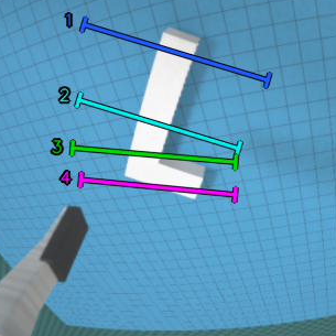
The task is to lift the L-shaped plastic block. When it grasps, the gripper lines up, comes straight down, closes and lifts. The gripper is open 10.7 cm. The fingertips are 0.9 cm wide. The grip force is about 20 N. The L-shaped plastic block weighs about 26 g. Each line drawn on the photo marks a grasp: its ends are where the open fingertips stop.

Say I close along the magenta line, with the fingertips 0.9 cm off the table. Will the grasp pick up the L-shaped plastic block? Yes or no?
No
